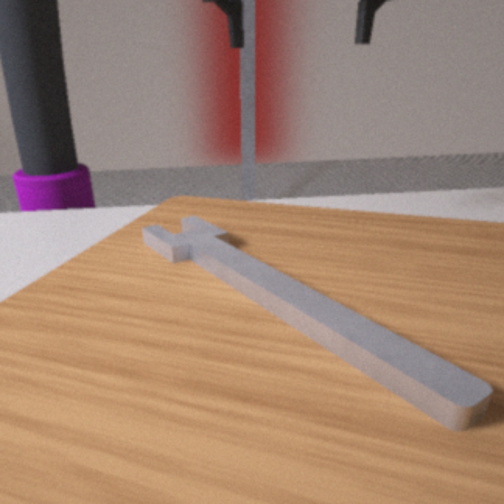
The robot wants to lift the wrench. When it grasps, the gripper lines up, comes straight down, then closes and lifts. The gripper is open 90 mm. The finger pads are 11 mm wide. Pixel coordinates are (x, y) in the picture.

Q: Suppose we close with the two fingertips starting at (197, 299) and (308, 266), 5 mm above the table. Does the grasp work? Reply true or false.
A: true
